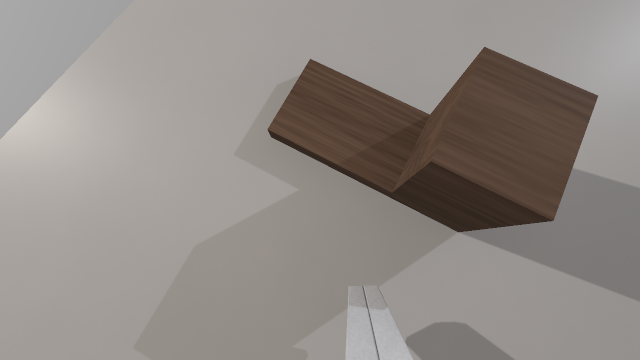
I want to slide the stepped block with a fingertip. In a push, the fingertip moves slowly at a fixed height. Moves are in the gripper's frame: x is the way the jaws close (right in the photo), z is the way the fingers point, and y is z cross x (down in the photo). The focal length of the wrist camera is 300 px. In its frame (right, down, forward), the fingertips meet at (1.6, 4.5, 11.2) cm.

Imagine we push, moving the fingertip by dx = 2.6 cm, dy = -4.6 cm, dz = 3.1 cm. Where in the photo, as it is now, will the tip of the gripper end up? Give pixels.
(415, 156)

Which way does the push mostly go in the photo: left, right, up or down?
up

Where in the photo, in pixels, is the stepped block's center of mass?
(435, 148)

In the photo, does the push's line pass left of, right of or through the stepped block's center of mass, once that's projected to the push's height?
Left of it

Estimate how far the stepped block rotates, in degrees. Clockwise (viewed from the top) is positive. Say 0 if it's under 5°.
13
